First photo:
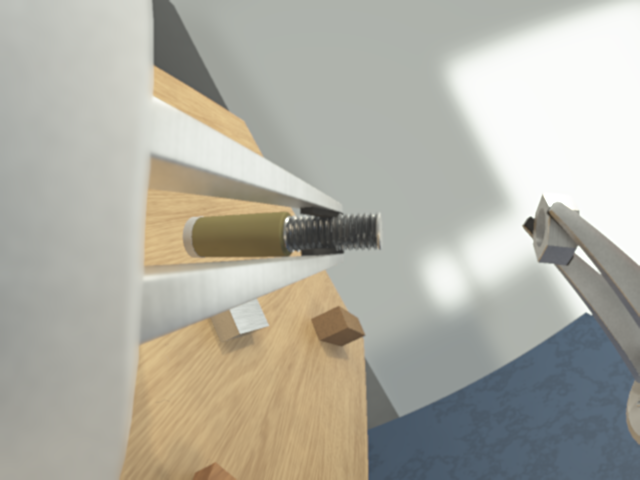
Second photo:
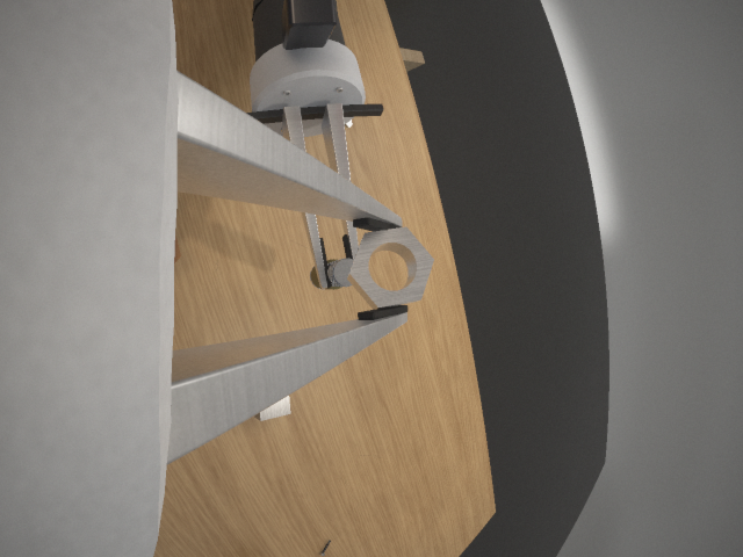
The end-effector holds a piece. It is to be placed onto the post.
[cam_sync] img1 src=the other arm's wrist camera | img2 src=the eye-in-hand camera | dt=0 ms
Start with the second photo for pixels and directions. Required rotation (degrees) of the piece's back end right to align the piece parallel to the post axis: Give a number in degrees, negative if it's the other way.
8.2
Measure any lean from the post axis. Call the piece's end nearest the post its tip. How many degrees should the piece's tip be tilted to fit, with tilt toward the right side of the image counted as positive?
-8.2°
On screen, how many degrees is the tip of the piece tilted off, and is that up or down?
6.8°, down
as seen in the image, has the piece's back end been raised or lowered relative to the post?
it's been raised.
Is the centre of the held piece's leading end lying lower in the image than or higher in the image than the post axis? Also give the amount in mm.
Lower, 2.2 mm
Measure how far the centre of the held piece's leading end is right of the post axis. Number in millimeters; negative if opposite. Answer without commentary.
0.2
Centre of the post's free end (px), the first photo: x=381, y=231
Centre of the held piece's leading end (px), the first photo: x=540, y=227
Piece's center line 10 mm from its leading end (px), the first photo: x=561, y=229
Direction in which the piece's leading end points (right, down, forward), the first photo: [-0.92, -0.09, 0.38]
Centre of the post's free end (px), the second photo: x=346, y=272
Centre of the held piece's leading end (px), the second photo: x=386, y=272
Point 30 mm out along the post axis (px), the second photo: x=360, y=270
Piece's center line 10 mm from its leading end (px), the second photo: x=391, y=268
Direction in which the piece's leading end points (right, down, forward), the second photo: [-0.13, 0.14, 0.98]
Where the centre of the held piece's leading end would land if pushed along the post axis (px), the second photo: x=347, y=276
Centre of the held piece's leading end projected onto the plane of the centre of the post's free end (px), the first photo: x=381, y=231
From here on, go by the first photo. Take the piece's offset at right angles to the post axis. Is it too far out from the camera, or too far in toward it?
Too far out from the camera, 2.2 mm.
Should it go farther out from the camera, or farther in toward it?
Farther in toward the camera, 2.2 mm.
